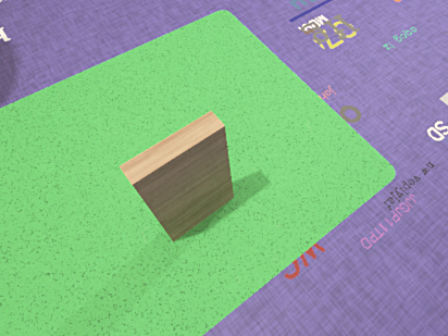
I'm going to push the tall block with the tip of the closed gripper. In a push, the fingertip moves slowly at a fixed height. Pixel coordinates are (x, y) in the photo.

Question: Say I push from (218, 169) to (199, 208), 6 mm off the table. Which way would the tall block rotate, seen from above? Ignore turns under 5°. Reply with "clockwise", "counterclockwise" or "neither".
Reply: clockwise
